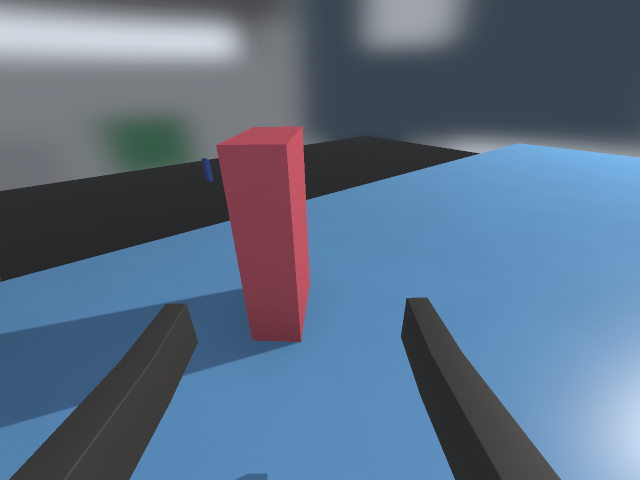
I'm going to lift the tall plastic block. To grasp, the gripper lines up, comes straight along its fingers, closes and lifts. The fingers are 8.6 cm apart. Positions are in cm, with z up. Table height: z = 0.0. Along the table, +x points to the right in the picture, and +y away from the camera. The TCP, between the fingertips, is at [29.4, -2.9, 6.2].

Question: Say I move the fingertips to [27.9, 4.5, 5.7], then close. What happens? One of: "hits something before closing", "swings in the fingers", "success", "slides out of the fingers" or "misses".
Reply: success

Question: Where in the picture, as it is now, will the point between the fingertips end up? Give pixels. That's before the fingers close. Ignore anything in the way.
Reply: [283, 244]

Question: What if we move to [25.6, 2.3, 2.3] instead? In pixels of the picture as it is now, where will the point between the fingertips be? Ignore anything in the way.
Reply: [247, 309]

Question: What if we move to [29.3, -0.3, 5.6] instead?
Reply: [300, 292]

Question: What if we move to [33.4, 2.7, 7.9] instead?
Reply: [376, 222]

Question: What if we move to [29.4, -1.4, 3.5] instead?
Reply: [303, 339]

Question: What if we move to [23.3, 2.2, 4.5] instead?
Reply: [203, 281]

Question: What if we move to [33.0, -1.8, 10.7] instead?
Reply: [389, 205]

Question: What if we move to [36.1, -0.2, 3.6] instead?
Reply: [431, 318]

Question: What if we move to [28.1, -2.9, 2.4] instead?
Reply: [276, 382]
